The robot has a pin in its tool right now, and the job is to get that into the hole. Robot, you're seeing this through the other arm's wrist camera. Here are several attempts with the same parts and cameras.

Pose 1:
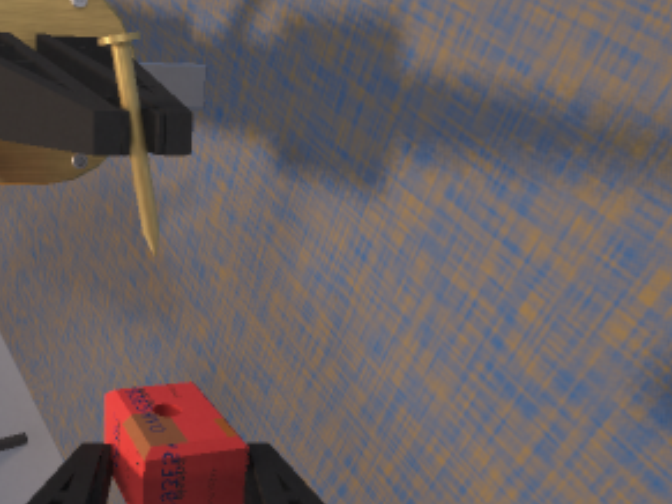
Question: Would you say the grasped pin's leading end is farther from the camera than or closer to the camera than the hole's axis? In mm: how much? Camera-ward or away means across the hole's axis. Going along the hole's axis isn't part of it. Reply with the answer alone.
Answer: 0.6 mm closer

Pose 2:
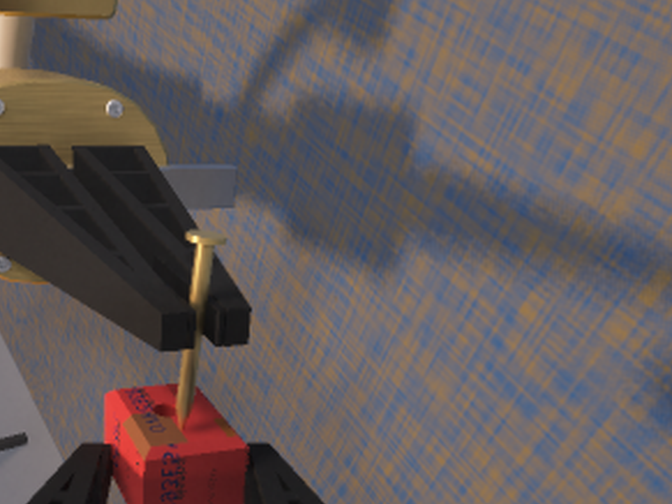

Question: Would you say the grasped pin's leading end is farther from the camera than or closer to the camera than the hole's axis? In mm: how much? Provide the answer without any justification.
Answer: 8.0 mm closer
